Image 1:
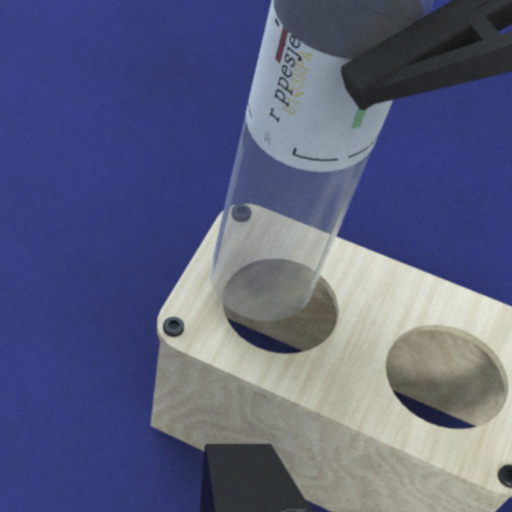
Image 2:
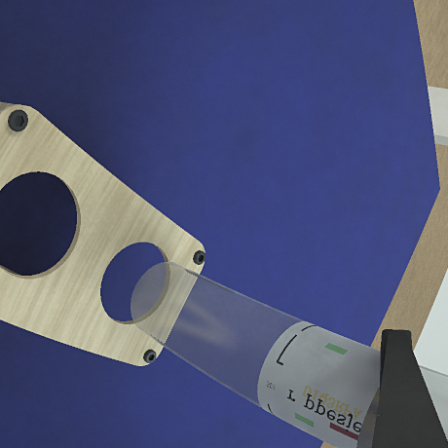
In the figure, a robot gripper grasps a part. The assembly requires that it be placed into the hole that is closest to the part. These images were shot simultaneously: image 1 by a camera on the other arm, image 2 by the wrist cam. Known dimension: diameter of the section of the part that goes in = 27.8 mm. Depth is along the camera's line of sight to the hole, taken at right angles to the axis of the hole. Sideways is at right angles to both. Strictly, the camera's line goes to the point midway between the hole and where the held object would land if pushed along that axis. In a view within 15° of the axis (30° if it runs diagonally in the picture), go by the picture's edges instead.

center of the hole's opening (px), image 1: (280, 304)
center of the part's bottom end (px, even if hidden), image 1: (261, 279)
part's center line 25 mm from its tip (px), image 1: (280, 220)
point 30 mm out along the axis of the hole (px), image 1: (301, 234)
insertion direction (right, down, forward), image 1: [-0.02, 0.52, 0.85]
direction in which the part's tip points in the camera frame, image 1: [-0.04, 0.50, 0.87]
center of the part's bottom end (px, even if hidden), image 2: (160, 297)
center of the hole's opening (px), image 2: (137, 284)
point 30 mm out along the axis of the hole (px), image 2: (191, 317)
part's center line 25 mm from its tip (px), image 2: (207, 324)
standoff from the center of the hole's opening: 7.0 mm
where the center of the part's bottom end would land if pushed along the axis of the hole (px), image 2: (149, 290)
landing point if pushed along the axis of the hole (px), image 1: (257, 294)
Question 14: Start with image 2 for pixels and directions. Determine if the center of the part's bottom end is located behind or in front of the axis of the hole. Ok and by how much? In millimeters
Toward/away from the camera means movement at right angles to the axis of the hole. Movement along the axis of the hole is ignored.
behind, 6.9 mm
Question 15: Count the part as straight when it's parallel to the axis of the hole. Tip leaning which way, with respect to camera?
Away from the camera.
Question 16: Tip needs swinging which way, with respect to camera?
Toward the camera.
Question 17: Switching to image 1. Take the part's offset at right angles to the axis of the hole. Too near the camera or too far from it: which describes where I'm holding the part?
Too far from it.
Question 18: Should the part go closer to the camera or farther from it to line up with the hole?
Closer
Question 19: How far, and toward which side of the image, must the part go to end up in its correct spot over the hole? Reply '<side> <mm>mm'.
right 6.8mm
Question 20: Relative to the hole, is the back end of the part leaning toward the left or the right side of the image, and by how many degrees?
Toward the right side, 2 degrees
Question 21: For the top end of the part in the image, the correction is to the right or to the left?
left
